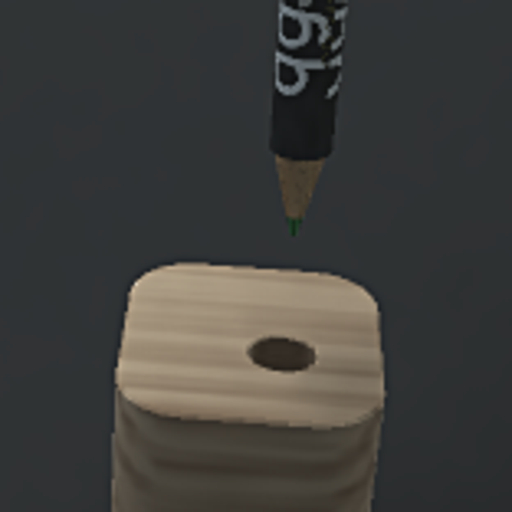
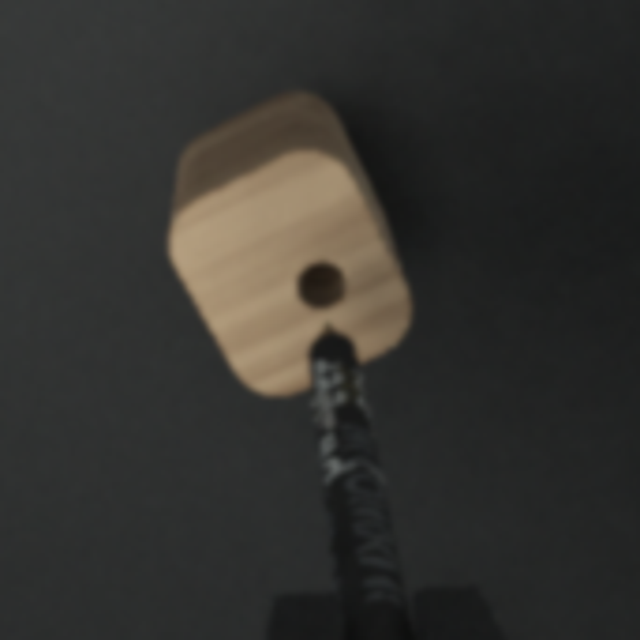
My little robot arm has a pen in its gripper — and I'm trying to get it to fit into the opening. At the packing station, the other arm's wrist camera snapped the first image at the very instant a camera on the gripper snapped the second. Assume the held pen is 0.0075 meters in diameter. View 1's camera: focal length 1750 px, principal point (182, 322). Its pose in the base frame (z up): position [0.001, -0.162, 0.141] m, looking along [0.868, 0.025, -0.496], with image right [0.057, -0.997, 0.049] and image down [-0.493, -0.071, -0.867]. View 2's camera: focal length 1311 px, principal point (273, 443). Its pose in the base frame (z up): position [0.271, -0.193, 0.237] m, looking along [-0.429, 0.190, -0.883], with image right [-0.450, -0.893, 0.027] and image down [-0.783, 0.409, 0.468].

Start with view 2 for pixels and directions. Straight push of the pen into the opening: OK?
Yes. It's lined up and straight, so push it straight in.
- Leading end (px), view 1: (293, 235)
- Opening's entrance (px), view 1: (282, 353)
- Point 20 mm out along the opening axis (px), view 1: (295, 210)
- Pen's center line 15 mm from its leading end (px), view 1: (303, 121)
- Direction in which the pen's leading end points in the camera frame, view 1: [-0.05, 0.87, 0.50]
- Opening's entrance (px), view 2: (321, 286)
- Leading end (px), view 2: (327, 324)
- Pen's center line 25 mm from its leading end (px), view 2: (338, 394)
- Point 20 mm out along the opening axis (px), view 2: (329, 333)
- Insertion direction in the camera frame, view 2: [-0.03, -0.47, 0.88]
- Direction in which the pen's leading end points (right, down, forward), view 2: [-0.03, -0.47, 0.88]
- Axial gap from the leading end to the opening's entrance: 16.6 mm
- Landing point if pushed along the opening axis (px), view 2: (321, 286)
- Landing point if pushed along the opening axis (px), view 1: (282, 353)
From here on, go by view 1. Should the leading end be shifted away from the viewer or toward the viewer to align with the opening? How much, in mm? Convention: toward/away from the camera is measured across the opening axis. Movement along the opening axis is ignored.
0.0 mm
